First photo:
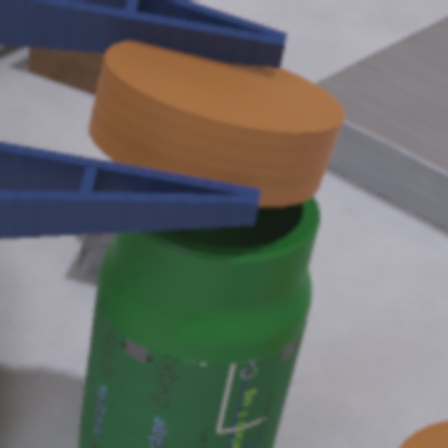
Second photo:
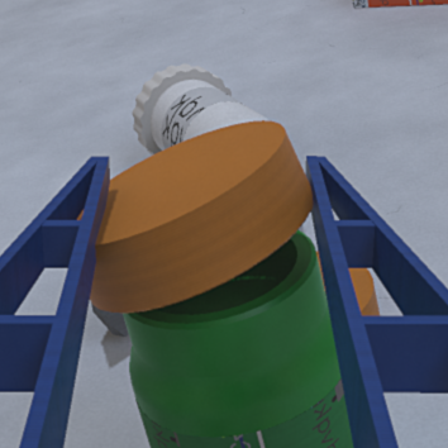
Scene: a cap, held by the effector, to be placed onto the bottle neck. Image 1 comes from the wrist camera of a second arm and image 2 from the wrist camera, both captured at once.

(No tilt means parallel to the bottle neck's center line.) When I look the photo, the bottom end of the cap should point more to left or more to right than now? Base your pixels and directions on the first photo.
right
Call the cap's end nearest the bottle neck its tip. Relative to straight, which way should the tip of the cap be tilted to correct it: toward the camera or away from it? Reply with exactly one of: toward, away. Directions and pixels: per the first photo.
away
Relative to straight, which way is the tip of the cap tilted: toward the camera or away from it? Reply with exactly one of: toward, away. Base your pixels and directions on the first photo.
toward
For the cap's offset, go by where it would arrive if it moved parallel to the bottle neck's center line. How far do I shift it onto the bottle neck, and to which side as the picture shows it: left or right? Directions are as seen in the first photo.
4.2 mm to the right
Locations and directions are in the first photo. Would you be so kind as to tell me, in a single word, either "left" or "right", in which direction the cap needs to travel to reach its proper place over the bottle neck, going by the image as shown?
right
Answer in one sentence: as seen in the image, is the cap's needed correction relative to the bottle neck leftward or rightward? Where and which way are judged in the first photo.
Its needed correction is rightward.
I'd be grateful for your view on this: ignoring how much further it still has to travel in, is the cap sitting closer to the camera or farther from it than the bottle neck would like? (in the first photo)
farther
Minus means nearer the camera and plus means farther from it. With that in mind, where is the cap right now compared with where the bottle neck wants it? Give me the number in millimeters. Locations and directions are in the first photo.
+0.8 mm
